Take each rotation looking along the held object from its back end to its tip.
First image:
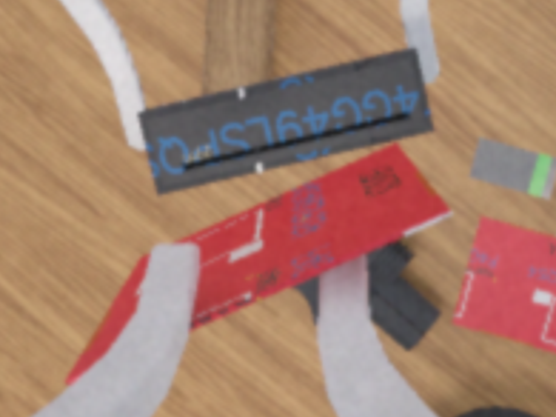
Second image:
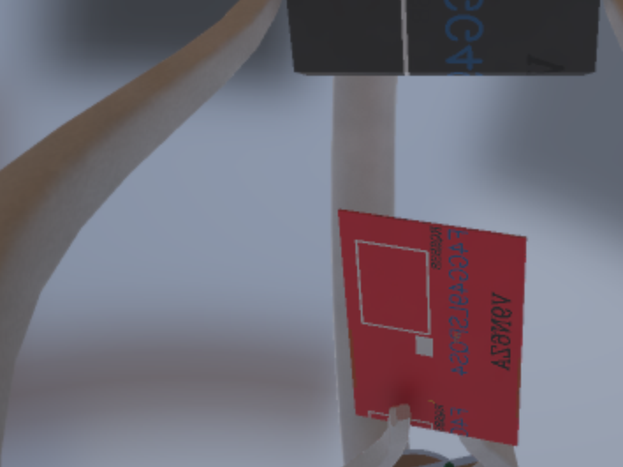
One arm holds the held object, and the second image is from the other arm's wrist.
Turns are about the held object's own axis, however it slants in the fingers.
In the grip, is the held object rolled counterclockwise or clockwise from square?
Counterclockwise
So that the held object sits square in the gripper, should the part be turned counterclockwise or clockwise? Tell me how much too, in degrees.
26 degrees clockwise
